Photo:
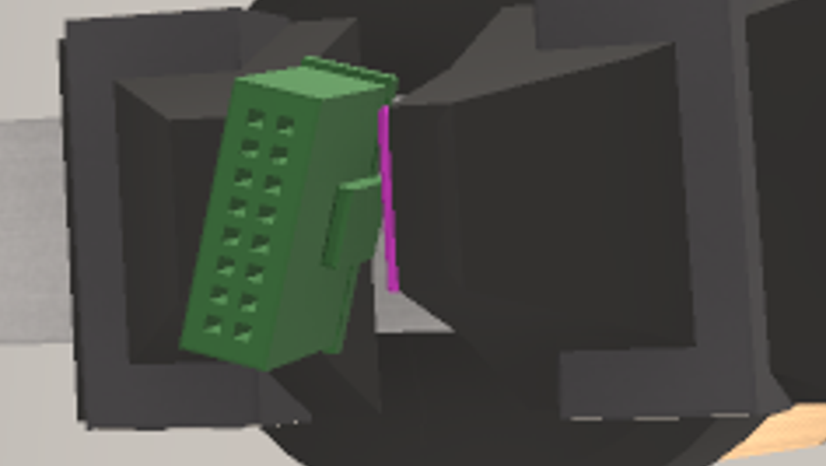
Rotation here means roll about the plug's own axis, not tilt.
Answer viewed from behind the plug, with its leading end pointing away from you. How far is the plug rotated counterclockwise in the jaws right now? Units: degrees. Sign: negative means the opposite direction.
17
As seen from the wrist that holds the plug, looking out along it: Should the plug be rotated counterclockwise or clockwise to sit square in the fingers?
Clockwise
